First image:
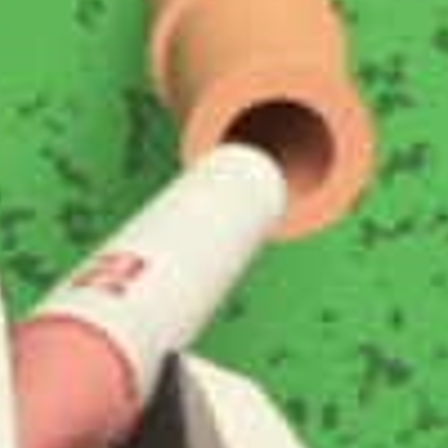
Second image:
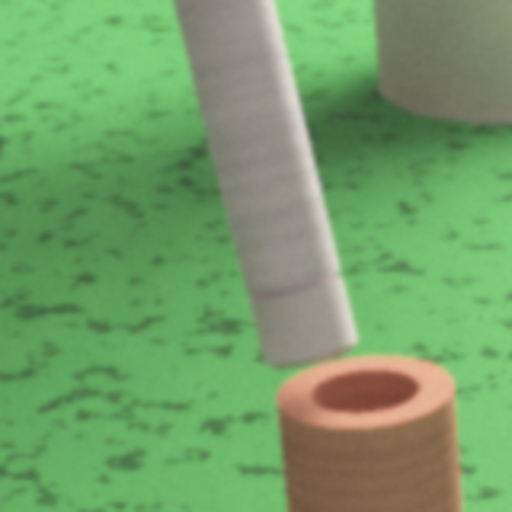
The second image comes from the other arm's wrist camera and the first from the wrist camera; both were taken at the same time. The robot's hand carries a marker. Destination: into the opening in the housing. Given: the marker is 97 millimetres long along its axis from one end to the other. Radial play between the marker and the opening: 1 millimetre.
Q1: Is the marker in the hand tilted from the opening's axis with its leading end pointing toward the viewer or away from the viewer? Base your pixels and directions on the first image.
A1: away

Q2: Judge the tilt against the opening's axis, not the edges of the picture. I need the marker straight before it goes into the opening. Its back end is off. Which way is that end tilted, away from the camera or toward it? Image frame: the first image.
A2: Toward the camera.

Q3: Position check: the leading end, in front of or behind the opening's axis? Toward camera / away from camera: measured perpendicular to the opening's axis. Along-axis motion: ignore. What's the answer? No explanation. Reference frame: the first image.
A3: behind

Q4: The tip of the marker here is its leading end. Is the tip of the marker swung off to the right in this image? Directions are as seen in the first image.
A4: Yes.

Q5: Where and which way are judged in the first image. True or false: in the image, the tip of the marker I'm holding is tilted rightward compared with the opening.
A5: True

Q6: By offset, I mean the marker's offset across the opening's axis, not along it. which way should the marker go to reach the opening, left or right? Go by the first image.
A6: right

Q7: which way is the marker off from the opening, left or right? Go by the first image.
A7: left
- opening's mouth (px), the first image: [276, 152]
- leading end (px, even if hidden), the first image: [235, 194]
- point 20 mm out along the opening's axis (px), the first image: [298, 220]
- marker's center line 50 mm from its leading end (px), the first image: [136, 304]
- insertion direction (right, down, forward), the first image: [0.03, -0.36, 0.93]
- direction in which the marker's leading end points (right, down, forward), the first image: [0.29, -0.18, 0.94]
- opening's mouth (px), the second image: [365, 391]
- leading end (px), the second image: [313, 360]
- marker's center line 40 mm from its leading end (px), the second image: [230, 32]
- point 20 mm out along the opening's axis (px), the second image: [352, 235]
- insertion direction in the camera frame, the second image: [0.04, 0.93, 0.36]
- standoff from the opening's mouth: 5 mm
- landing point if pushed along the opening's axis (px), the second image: [316, 397]
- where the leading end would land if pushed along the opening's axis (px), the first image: [231, 178]
